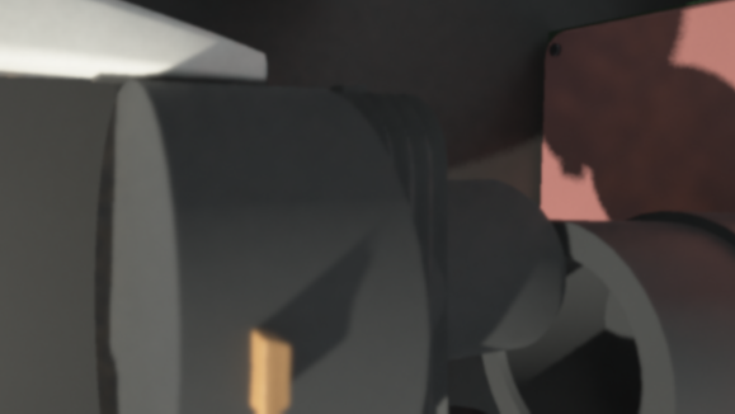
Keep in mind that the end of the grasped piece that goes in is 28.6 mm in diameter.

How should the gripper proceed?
Tilt the grasped piece's rear end 4° toward the top of the picture and 5° further from the camera, pivoting on its tip. Move the grasped piece 14 mm toward the bottom of the picture and 6 mm nearer to the camera. Then slide it straight in.
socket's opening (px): (557, 349)
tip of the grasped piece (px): (505, 259)
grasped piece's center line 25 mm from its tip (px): (387, 271)
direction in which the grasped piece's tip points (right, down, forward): [0.92, 0.04, 0.40]
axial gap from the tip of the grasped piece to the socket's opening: 2 mm
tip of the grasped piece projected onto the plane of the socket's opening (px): (517, 259)
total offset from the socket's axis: 16 mm
